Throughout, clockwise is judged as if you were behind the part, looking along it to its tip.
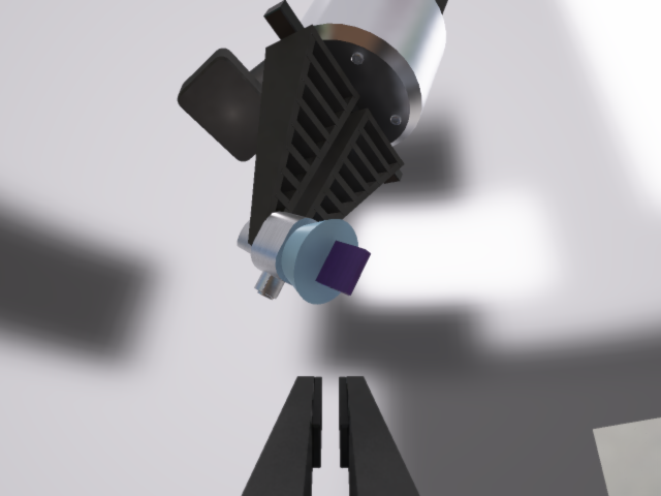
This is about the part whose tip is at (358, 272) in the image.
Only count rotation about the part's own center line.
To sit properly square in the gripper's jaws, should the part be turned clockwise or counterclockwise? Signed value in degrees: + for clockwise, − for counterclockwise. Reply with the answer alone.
-11
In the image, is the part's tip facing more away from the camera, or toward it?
toward
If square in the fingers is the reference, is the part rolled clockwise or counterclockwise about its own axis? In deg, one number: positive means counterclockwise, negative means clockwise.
-11
